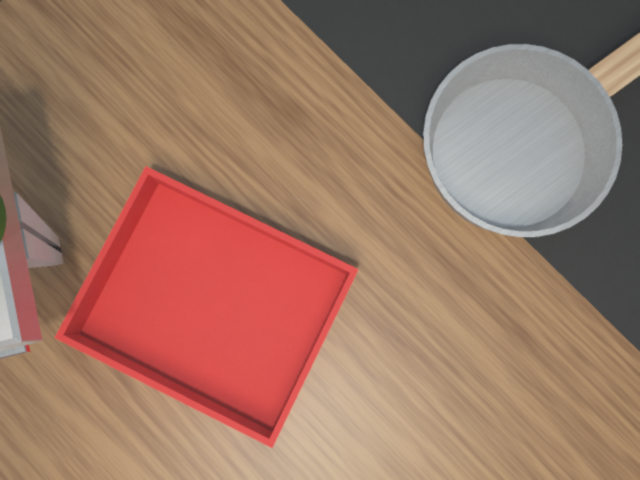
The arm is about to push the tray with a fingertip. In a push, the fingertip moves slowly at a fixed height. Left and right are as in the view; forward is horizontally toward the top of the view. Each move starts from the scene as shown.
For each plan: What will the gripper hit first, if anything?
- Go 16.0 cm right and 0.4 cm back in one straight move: The tray
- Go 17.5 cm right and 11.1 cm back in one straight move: The tray
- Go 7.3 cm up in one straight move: Nothing
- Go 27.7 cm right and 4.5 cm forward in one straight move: The tray
